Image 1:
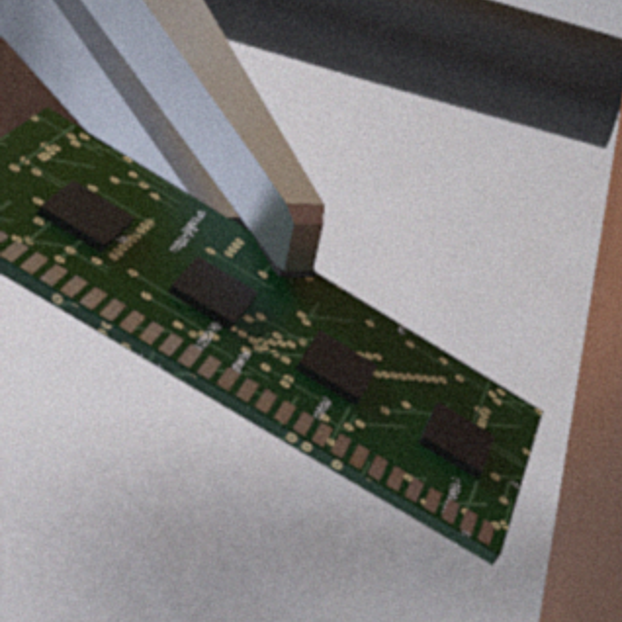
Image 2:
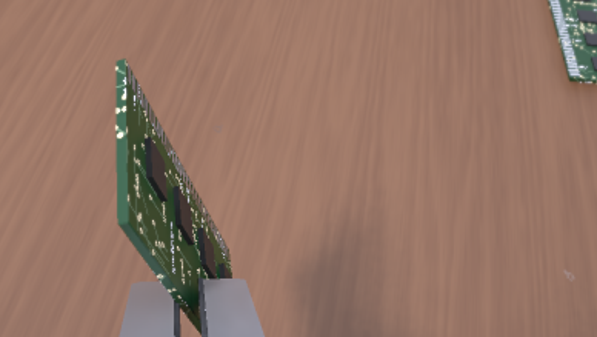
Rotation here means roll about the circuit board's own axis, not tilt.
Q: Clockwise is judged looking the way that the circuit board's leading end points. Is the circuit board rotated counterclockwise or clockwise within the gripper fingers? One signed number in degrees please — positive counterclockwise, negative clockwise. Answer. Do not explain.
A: 16
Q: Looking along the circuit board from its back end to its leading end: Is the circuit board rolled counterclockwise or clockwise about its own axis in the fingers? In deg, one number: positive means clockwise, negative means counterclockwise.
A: -16
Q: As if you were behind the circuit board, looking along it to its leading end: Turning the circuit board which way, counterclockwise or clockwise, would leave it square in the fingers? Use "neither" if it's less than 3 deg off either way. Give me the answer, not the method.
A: Clockwise
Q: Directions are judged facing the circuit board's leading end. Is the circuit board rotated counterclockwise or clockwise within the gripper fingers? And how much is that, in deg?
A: Clockwise, 16 deg
